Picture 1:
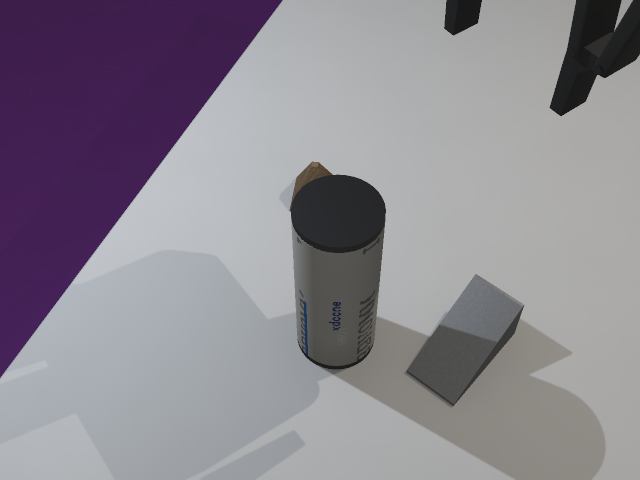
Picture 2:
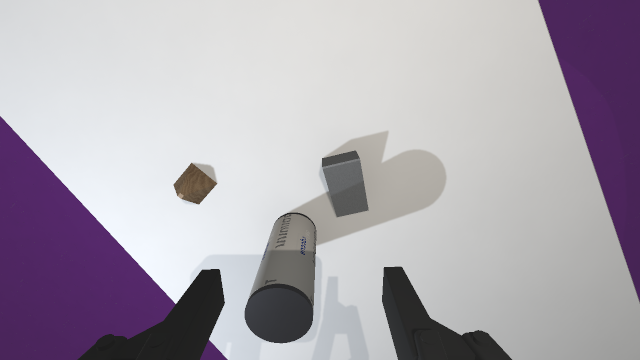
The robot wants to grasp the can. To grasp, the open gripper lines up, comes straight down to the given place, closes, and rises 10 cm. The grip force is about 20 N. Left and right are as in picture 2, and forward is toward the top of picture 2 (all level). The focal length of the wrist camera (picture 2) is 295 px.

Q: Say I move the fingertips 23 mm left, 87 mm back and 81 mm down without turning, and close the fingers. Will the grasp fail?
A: No

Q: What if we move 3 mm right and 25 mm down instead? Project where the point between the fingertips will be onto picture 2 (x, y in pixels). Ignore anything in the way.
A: [311, 253]

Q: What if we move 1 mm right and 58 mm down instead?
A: [310, 223]

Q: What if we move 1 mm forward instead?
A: [302, 283]

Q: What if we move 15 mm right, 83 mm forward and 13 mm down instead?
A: [340, 80]

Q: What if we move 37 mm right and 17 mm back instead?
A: [386, 317]

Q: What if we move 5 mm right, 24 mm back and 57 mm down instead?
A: [316, 258]

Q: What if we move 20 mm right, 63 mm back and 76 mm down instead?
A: [338, 290]

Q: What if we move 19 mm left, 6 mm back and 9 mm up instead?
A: [254, 312]
